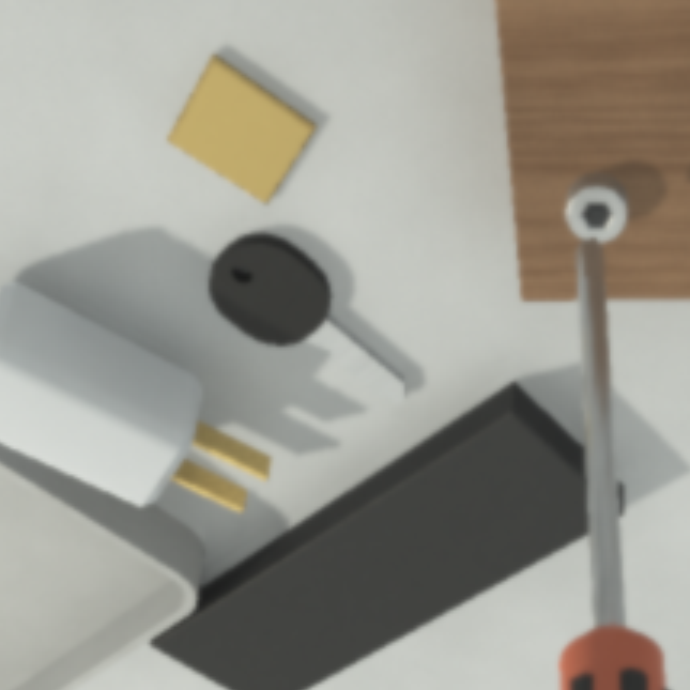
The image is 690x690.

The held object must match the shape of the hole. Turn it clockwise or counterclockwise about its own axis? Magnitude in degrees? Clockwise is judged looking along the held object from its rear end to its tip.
Hard to tell from this view: somewhere between 4 degrees clockwise and 27 degrees counterclockwise. A closer look or another angle would help.
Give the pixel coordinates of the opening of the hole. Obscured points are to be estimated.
(597, 217)
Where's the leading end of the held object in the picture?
(589, 247)
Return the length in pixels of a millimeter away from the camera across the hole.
5.3
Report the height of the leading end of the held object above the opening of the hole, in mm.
6.7 mm
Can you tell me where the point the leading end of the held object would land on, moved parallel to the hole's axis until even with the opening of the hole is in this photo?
(589, 222)
